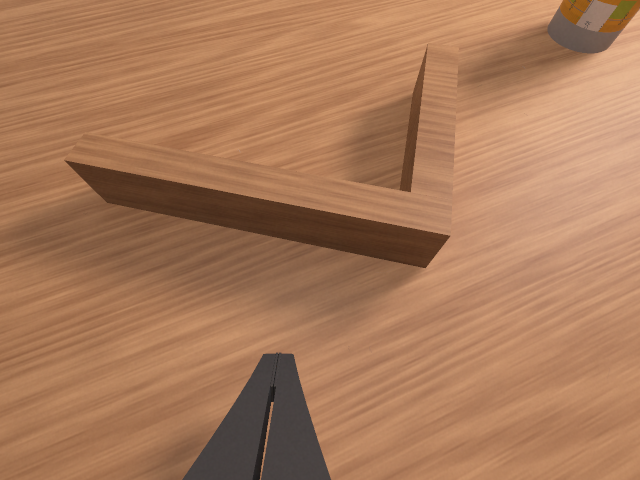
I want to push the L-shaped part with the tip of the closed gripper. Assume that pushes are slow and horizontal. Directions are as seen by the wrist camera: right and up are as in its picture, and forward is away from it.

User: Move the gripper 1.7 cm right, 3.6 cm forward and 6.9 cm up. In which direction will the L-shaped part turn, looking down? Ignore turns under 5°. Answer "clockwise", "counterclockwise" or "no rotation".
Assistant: no rotation

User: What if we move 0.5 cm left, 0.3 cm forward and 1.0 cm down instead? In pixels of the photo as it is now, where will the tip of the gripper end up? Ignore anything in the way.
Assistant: [266, 383]
